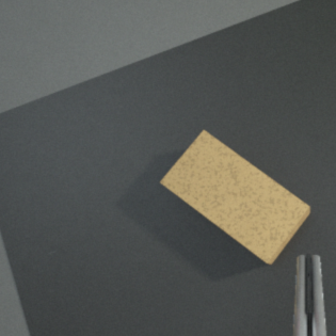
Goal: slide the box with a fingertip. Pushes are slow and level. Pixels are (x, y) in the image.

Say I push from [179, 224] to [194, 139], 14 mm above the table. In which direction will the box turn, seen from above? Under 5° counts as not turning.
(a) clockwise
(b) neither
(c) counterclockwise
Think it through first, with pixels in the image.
In the image, it goes mostly up.
The center of mass is at [238, 198].
The push's line passes left of the center of mass.
Pushing up, left of the center of mass, turns it clockwise.
Answer: a
